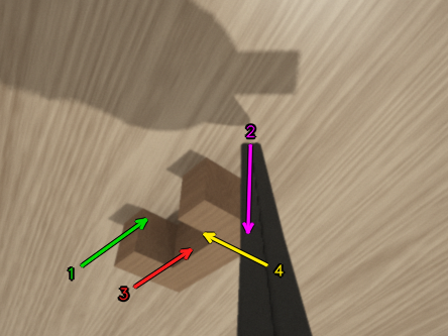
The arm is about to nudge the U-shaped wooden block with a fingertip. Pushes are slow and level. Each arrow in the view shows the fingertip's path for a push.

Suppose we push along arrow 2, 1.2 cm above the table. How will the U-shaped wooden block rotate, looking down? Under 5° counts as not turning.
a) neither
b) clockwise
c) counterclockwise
b
